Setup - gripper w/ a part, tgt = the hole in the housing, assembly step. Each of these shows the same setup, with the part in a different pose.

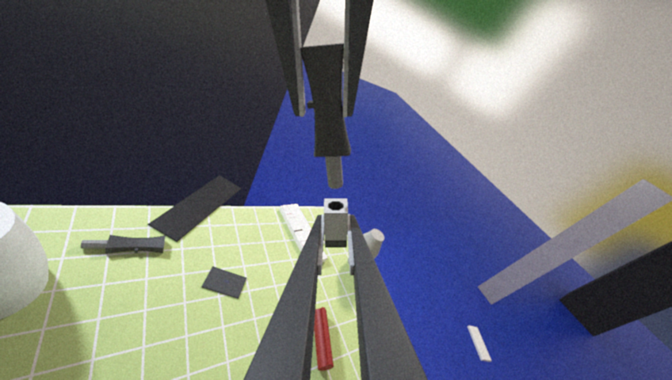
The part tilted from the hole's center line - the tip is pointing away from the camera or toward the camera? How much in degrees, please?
Toward, 2°
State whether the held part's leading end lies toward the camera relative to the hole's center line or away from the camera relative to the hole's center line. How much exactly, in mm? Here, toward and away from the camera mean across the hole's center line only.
Away, 1.7 mm
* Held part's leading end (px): [335, 185]
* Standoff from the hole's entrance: 10.7 mm

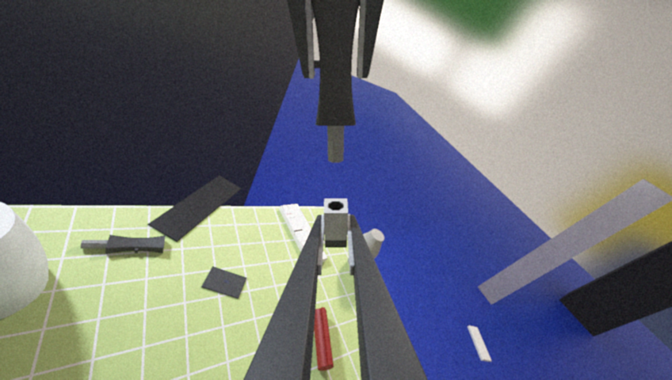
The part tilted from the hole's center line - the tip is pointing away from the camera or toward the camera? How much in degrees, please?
0°
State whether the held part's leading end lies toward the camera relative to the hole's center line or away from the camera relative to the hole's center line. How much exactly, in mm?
0.0 mm
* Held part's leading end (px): [335, 159]
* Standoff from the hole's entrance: 25.2 mm

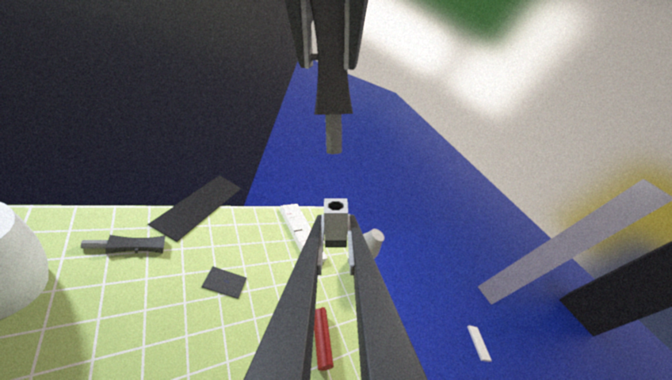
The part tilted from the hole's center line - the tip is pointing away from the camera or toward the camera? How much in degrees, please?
Toward, 10°
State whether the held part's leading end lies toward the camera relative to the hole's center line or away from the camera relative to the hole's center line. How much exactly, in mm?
Away, 3.2 mm
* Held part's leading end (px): [334, 152]
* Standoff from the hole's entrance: 27.1 mm

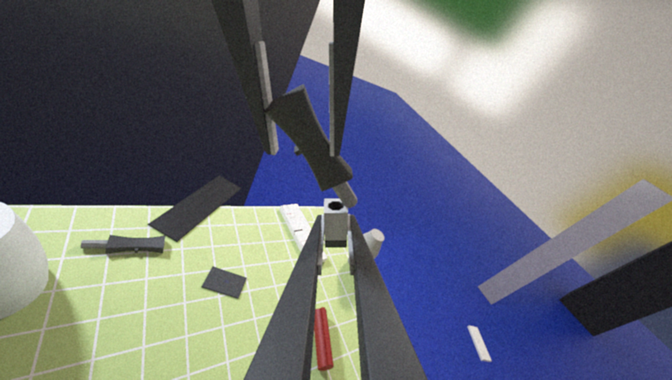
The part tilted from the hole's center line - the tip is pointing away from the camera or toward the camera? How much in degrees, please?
Away, 11°
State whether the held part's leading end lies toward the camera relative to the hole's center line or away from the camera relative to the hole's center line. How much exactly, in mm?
Away, 0.3 mm
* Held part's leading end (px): [351, 202]
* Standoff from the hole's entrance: 1.7 mm

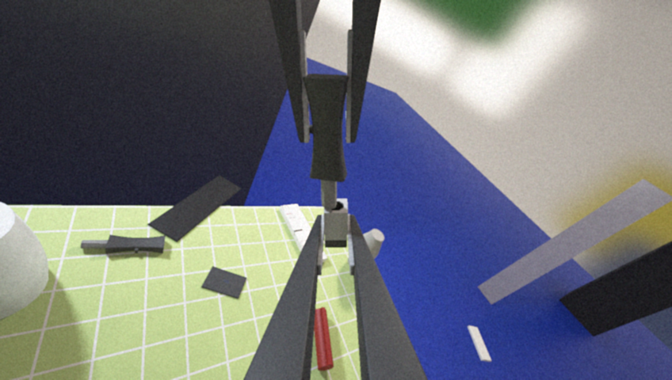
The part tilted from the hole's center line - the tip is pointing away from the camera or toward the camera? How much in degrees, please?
0°
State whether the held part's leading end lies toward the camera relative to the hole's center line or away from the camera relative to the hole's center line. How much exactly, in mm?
Toward, 1.0 mm
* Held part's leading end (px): [329, 205]
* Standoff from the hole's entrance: 1.0 mm
